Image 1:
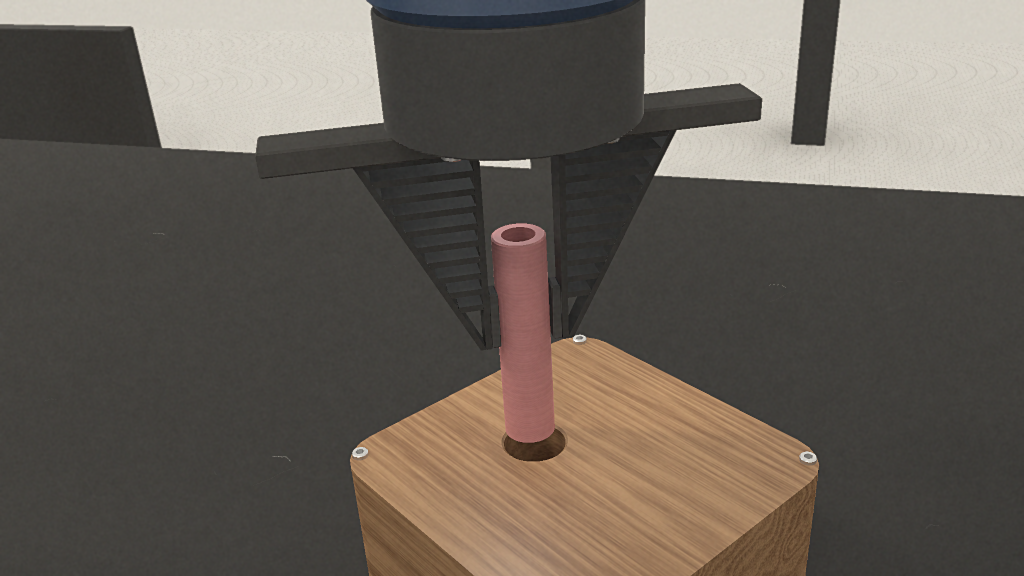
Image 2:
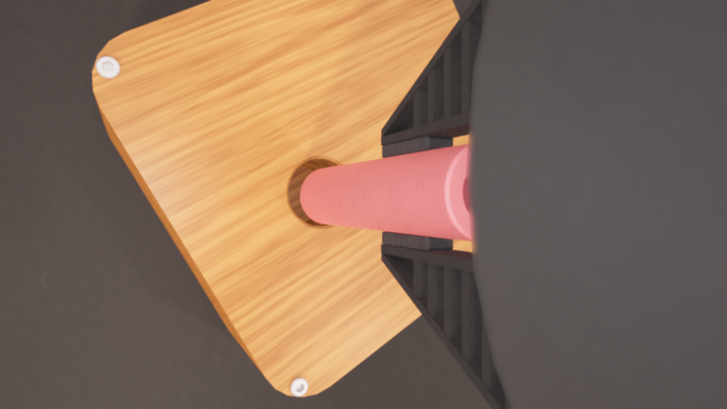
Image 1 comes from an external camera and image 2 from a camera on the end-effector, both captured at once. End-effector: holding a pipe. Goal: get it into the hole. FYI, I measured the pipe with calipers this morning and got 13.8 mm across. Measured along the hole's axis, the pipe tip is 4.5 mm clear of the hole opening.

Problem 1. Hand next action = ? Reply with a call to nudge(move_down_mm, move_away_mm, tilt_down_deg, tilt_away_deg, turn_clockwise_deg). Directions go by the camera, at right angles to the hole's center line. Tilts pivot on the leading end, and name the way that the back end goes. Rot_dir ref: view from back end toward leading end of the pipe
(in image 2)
nudge(-1.0, 0.4, 0, 0, 0)
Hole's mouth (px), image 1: (534,440)
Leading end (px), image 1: (530,427)
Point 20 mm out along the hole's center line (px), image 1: (531,381)
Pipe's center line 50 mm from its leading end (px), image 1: (520,267)
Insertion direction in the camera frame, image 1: [0.05, 0.88, 0.47]
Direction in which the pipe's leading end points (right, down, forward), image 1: [0.06, 0.88, 0.48]
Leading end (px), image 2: (326,196)
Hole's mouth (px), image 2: (321,192)
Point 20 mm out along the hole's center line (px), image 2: (354,190)
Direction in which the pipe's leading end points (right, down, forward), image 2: [-0.44, -0.01, 0.90]
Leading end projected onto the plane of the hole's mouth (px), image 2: (320,196)
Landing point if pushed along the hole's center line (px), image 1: (530,440)
